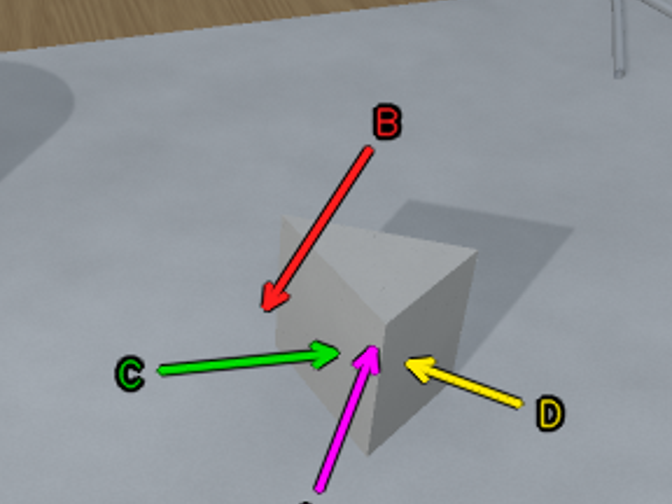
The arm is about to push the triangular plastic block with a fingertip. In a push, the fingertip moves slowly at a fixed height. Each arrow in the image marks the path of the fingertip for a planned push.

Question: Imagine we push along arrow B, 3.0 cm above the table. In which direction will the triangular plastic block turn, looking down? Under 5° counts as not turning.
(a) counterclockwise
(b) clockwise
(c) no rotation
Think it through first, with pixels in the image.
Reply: The push goes from (368, 150) to (266, 306).
In the image, it goes mostly down.
The center of mass is at (371, 330). Projected to the push's height, it's at (376, 286).
The push's line passes left of the center of mass.
Pushing down, left of the center of mass, turns it counterclockwise.
Answer: a
